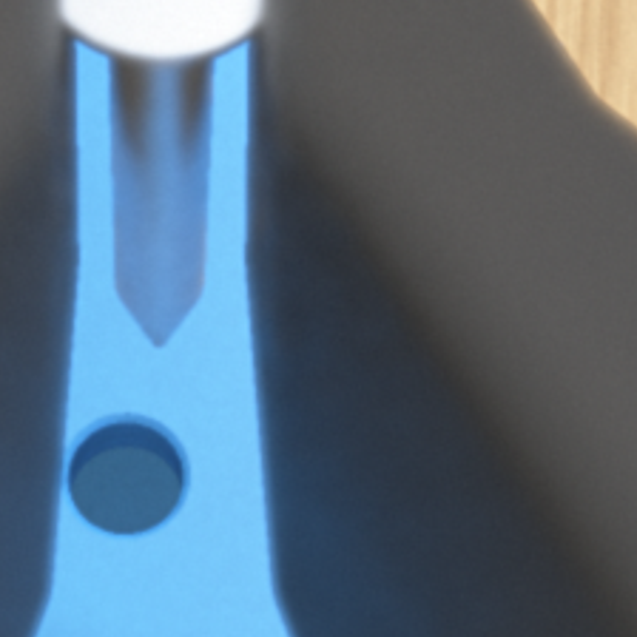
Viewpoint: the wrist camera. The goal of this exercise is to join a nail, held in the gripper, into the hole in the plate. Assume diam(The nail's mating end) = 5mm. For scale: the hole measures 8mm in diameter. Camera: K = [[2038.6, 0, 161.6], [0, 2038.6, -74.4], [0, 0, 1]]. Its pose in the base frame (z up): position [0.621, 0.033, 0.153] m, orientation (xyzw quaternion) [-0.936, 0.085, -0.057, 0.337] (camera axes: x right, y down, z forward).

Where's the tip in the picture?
(158, 341)
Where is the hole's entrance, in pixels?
(125, 475)
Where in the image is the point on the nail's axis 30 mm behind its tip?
(161, 49)
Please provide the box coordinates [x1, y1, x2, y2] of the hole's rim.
[67, 419, 183, 532]
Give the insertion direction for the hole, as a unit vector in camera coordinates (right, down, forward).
[0.00, 0.58, 0.81]
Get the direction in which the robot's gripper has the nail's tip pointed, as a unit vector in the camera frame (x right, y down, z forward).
[-0.01, 0.62, 0.79]
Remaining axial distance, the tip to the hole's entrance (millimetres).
23.8 mm
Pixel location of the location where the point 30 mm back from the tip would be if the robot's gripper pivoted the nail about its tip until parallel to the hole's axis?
(159, 71)
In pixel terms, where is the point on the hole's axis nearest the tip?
(120, 326)
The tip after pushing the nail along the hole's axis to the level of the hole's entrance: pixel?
(158, 488)
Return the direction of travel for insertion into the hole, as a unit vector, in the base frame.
[0.06, 0.06, -1.00]
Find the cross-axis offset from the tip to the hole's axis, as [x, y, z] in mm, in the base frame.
[-2.0, 1.4, 0.0]
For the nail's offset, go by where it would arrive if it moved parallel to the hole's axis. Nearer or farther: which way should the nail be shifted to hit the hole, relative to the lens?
Farther
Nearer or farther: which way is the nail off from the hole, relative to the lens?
Nearer
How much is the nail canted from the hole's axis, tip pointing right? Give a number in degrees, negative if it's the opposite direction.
0
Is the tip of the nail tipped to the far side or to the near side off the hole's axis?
near side
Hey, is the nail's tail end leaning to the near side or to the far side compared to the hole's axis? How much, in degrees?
far side, 2 degrees
